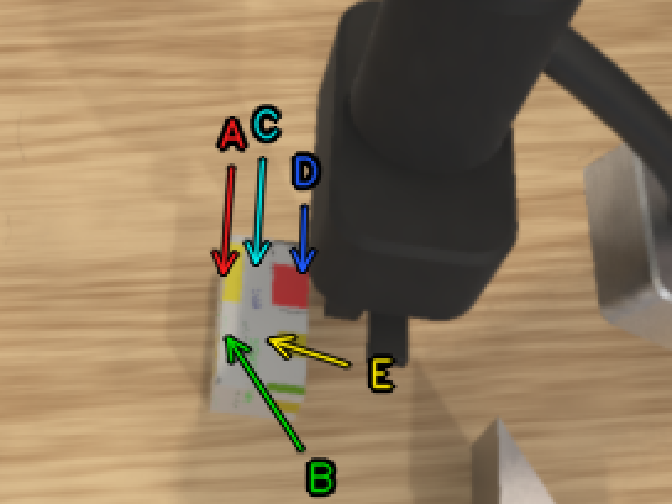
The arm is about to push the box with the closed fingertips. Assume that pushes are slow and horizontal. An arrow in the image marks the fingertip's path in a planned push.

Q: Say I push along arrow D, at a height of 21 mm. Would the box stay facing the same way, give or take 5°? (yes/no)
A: no

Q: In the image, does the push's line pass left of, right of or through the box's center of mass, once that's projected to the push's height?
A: Right of it

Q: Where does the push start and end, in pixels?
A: From [304, 207] to [302, 270]
